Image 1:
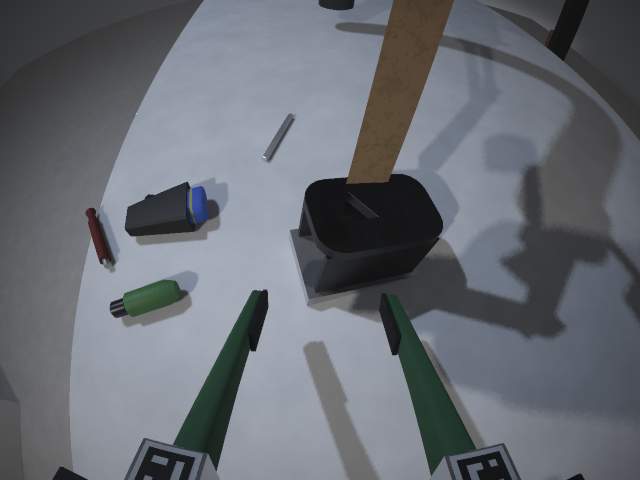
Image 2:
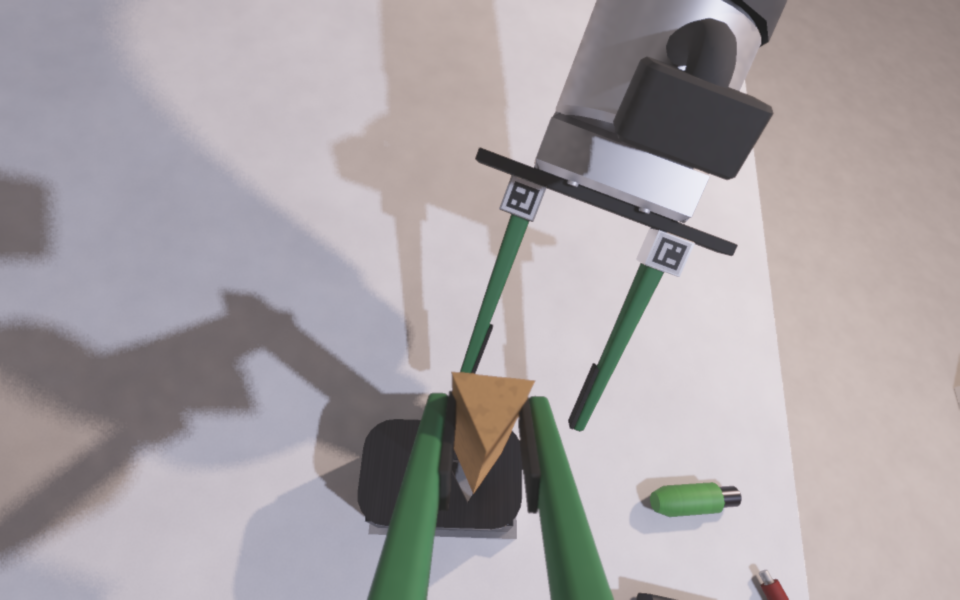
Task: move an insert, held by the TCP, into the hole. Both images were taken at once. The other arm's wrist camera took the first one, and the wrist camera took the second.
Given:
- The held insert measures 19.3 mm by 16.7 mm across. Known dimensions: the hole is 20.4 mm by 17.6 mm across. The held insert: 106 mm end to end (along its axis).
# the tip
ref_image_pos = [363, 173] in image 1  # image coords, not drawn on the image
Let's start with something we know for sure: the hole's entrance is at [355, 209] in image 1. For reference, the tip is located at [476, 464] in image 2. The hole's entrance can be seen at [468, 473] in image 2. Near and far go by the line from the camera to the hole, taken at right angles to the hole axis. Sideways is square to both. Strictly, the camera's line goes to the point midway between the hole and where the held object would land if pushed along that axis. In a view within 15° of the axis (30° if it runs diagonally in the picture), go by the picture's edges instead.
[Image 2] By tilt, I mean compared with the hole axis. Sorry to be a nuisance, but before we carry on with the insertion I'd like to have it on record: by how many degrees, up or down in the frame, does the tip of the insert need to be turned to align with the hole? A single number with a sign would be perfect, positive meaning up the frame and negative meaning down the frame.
-2°
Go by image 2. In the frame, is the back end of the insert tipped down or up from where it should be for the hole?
down
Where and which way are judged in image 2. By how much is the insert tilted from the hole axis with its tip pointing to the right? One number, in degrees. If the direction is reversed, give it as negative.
-1
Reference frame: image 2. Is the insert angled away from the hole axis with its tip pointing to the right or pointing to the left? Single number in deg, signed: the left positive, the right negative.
+1
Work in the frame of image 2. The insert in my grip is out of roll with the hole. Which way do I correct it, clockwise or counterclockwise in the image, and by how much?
Counterclockwise, by 4°.
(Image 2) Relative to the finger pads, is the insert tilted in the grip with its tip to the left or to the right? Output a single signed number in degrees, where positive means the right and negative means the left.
-1
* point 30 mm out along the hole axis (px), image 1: [373, 166]
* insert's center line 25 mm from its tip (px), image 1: [378, 126]
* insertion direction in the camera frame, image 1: [-0.16, 0.54, 0.83]
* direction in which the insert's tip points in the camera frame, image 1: [-0.13, 0.57, 0.81]
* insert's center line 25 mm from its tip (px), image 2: [478, 455]
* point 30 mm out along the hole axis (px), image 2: [468, 461]
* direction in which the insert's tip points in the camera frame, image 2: [-0.04, 0.42, 0.91]
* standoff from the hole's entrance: 25.1 mm
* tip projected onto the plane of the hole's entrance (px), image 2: [475, 475]
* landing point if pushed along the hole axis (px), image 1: [350, 209]
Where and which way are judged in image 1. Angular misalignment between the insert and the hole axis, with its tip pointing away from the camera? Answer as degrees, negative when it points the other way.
-1
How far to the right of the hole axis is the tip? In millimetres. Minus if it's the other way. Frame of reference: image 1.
-2.6
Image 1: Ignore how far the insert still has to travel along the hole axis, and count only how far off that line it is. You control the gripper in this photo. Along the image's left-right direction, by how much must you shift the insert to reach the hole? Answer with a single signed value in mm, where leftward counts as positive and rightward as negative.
-2.6 mm
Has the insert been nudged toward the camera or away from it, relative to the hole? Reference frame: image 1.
Toward it
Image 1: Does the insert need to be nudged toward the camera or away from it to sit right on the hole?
Away from it
